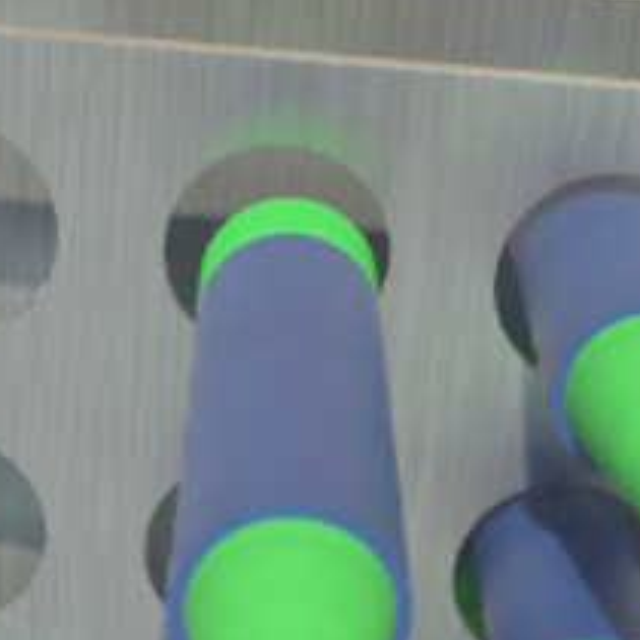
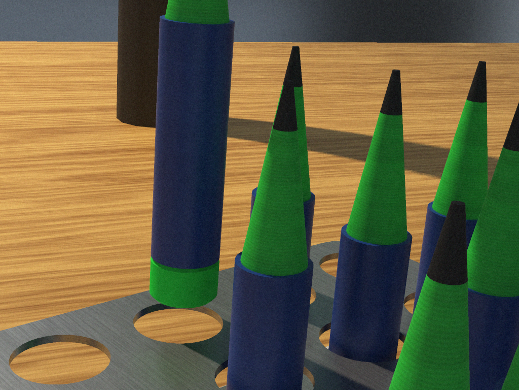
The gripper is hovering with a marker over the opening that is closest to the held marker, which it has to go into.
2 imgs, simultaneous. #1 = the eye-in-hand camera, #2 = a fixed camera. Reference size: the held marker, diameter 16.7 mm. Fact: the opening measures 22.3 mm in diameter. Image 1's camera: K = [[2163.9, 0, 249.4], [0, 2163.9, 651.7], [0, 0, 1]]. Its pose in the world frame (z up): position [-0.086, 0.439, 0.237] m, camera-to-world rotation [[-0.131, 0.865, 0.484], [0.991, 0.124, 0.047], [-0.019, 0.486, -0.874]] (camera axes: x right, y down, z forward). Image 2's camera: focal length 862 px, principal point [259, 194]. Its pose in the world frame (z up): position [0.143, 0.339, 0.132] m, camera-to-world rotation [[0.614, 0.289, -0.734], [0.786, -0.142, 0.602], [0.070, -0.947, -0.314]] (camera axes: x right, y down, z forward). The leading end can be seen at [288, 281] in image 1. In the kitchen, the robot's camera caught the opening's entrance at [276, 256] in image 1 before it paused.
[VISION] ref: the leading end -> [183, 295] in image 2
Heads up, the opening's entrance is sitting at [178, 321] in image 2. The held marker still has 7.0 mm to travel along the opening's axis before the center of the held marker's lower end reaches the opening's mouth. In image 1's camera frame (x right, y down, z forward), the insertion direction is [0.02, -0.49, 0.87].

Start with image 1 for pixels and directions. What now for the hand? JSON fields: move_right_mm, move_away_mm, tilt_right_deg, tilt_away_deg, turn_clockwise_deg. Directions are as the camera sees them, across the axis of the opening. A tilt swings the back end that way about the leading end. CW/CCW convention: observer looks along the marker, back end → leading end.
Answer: {"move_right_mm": -1.2, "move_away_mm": 0.0, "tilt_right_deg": 0, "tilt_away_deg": 0, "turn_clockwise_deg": 0}
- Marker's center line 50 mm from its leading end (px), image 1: [289, 506]
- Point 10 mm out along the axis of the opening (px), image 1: [275, 291]
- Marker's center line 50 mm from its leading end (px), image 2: [193, 95]
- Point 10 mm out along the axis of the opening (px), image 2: [180, 284]
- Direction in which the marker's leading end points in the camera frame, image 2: [-0.07, 0.95, 0.31]
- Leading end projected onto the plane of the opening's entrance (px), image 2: [182, 320]
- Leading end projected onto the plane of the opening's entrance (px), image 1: [288, 257]
